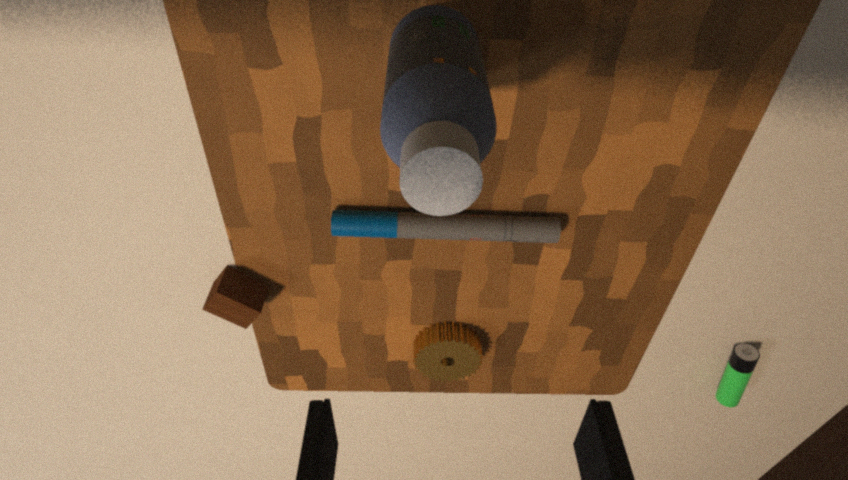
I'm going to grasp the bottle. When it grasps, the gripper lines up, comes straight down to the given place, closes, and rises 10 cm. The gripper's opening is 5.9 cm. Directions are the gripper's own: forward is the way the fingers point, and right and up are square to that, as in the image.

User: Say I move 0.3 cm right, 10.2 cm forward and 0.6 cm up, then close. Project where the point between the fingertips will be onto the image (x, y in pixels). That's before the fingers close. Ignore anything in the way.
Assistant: [452, 166]

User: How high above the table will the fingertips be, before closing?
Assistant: 9.2 cm

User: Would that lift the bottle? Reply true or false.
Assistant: true

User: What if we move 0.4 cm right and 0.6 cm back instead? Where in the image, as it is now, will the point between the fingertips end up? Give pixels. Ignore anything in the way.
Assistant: [475, 444]

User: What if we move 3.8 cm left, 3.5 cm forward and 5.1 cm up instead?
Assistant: [292, 158]

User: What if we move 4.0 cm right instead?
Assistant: [624, 422]

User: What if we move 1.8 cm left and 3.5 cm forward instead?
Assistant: [388, 310]
